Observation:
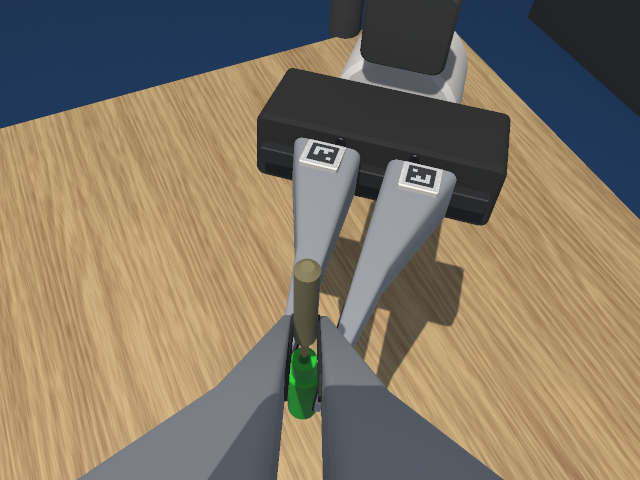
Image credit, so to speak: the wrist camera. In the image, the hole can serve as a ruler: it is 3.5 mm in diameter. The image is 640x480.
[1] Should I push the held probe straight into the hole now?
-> Yes. It's lined up and straight, so slide it straight in.
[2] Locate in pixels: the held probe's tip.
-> [304, 357]
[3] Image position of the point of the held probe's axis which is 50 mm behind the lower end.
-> [307, 271]
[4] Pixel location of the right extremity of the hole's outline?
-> [310, 358]
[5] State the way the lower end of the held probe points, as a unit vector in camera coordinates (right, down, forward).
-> [-0.04, 0.57, 0.82]
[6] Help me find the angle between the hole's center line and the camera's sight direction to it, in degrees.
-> 23.4 degrees
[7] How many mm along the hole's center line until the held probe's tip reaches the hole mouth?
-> 1 mm
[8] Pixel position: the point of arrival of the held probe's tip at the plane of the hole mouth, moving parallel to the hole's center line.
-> [304, 358]
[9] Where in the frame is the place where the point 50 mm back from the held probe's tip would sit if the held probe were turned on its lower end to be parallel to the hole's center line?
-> [307, 271]
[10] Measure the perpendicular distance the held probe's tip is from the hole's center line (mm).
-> 0 mm
